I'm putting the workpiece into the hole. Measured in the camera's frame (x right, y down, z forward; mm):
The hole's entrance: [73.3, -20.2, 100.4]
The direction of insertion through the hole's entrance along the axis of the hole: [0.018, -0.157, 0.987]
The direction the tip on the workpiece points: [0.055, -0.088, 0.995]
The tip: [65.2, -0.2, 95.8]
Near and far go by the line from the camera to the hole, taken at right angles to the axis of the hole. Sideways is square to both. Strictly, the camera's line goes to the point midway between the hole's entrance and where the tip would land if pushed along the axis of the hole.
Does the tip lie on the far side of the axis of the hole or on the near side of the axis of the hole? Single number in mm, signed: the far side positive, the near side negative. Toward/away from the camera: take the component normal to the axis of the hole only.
-6
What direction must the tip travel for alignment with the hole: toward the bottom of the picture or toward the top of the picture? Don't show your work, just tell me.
Up
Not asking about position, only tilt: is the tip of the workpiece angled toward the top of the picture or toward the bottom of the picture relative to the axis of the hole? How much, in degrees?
3.8 degrees down
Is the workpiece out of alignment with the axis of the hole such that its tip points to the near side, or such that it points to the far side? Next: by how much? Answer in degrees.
2.4 degrees to the far side
